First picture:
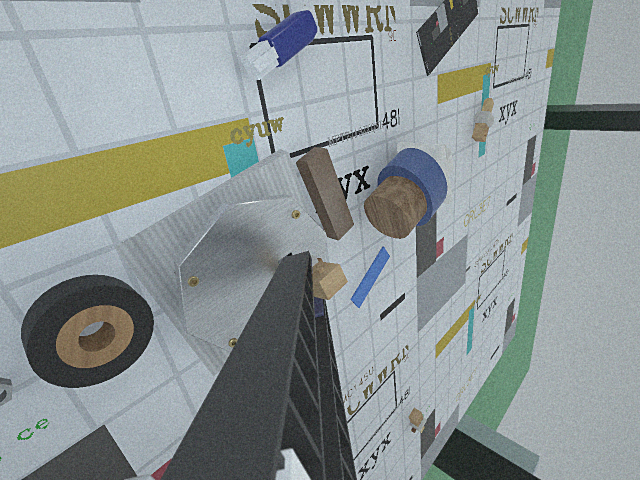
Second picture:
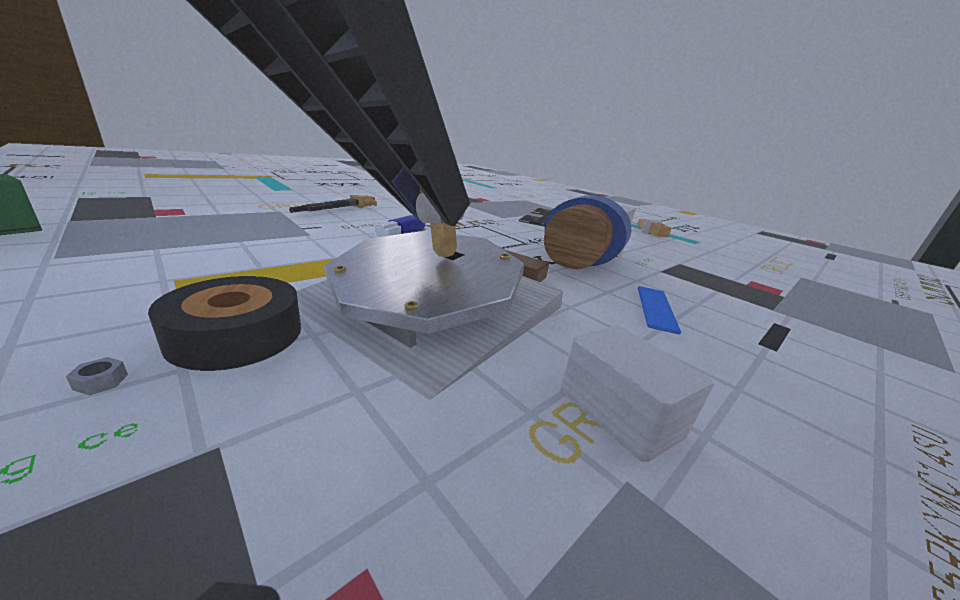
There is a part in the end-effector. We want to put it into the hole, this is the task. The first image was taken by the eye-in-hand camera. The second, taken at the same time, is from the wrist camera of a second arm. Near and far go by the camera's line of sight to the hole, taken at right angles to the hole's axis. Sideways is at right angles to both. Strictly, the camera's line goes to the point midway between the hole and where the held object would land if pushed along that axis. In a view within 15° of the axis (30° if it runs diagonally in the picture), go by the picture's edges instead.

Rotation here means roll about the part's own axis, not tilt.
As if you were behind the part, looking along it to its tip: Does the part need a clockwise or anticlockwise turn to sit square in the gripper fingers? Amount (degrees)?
1° clockwise
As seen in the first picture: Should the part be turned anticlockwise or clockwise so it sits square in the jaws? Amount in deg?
1° clockwise
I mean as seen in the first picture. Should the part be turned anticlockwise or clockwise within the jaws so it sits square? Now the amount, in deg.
1° clockwise
